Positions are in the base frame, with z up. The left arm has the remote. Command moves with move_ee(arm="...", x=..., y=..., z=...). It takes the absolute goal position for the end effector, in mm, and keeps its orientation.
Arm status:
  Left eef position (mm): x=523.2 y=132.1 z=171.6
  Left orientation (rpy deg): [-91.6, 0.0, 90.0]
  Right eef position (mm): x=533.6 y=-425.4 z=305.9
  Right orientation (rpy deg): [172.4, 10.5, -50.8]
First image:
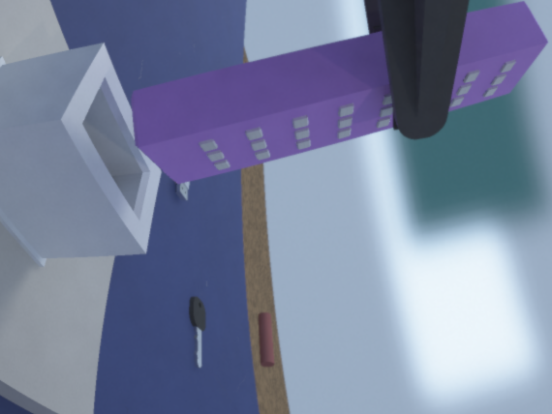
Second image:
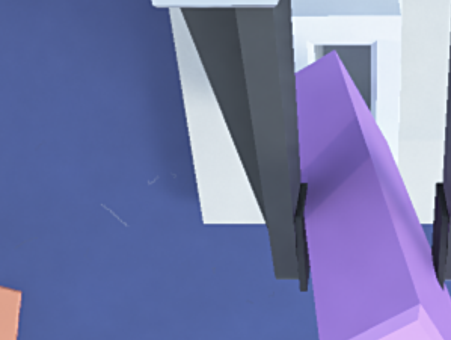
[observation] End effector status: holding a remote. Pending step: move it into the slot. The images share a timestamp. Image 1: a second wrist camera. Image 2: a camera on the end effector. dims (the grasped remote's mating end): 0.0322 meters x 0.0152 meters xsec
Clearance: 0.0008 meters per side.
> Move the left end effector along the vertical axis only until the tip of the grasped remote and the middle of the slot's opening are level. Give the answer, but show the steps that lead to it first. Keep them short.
Now at x=523.2 y=132.1 z=171.6
Move by x=0.0 y=0.0 z=-11.6
x: 523.2 + 0.0 = 523.2
y: 132.1 + 0.0 = 132.1
z: 171.6 - 11.6 = 160.0
Final answer: move_ee(arm="left", x=523.2, y=132.1, z=160.0)
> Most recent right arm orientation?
[172.4, 10.5, -50.8]
